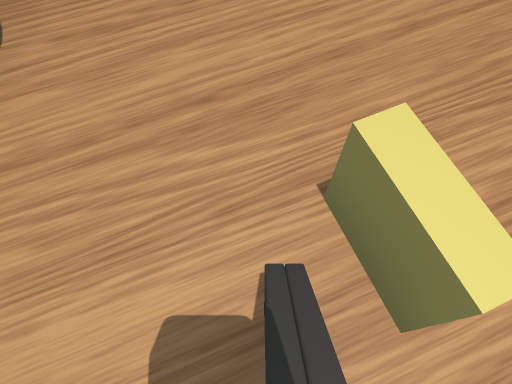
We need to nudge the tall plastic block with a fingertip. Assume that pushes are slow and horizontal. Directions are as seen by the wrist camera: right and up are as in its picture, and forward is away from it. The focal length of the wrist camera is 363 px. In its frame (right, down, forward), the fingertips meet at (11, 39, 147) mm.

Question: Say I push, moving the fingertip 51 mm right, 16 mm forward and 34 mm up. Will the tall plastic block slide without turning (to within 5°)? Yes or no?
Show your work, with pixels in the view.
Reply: The push goes from (283, 288) to (394, 202).
In the view, it goes mostly right.
The center of mass is at (402, 228). Projected to the push's height, it's at (389, 241).
The push's line passes above the center of mass.
Pushing right, above the center of mass, turns it clockwise.
Answer: No
